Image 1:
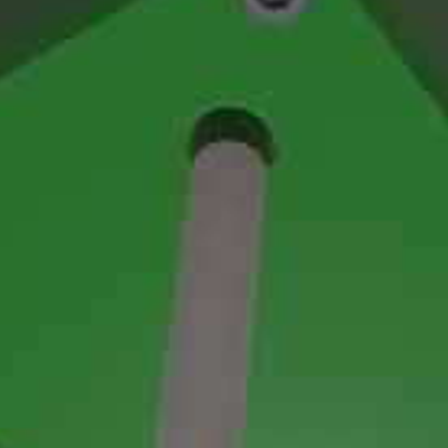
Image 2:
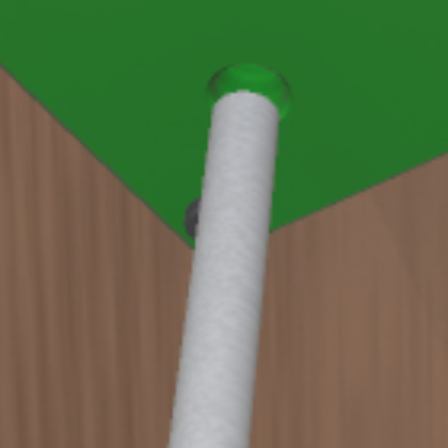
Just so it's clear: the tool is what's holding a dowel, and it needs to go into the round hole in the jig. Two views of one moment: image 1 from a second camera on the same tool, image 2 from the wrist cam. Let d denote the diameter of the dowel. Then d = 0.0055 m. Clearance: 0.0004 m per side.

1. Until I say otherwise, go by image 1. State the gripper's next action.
It's lined up and straight, so guide it straight in.
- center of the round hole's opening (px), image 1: [231, 143]
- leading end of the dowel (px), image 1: [229, 167]
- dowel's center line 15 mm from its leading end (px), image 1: [215, 297]
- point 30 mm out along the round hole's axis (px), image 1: [199, 420]
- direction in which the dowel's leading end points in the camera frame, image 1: [0.00, -0.68, 0.73]
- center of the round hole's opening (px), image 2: [249, 96]
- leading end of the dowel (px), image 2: [246, 114]
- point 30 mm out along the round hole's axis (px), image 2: [217, 377]
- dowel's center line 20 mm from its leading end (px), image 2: [225, 296]
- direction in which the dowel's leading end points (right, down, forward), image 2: [0.01, -0.75, 0.66]
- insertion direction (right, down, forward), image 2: [0.01, -0.75, 0.66]
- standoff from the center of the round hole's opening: 2.6 mm
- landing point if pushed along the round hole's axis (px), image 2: [248, 93]
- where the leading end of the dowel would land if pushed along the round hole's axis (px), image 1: [232, 147]
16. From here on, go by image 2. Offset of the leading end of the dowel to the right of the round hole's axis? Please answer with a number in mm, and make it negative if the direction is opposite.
-0.1
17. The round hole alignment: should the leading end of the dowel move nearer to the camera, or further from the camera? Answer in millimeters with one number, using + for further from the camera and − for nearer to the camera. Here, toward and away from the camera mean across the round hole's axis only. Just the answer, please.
0.4
